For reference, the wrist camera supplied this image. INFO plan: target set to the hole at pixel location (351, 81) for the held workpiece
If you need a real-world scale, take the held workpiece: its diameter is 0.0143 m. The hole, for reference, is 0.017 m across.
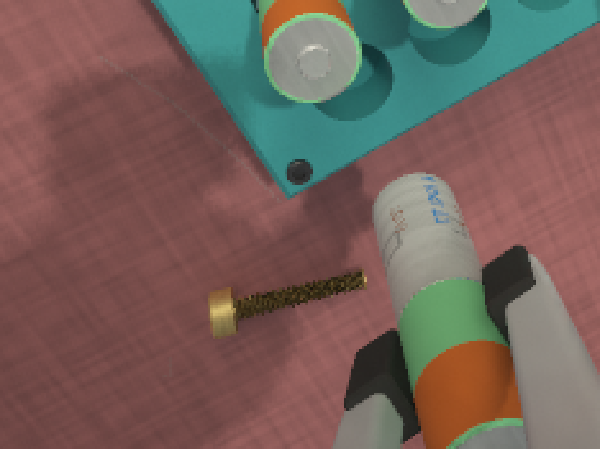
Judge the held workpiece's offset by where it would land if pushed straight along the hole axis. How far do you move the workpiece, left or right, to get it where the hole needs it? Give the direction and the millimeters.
2.7 mm left

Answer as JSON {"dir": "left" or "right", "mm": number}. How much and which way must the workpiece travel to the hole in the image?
{"dir": "left", "mm": 2.7}

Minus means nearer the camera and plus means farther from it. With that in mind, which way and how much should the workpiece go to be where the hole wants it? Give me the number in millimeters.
-12.2 mm

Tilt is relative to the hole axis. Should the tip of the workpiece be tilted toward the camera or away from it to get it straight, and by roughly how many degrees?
Away from the camera, 2°

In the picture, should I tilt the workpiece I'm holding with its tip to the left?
Yes

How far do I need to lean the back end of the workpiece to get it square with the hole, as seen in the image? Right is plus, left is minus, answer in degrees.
2°

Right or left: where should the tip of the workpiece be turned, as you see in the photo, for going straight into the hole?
left
